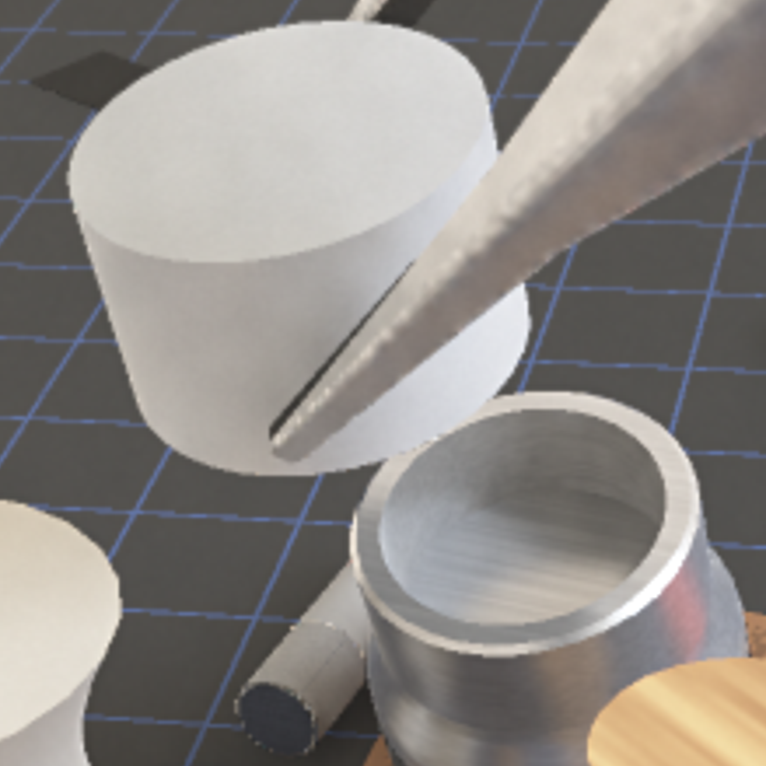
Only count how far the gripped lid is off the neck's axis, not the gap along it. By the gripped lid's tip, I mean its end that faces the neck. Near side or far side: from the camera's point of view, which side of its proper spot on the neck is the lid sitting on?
Far side
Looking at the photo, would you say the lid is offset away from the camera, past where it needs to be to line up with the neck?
Yes
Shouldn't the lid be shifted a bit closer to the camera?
Yes
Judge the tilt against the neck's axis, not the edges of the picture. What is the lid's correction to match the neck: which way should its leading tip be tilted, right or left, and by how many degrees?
Right, 2 degrees
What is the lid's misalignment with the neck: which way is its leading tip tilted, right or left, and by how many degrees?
Left, 2 degrees
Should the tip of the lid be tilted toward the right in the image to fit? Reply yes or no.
yes
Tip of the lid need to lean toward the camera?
No
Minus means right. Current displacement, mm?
18.0 mm
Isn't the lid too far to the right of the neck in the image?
No
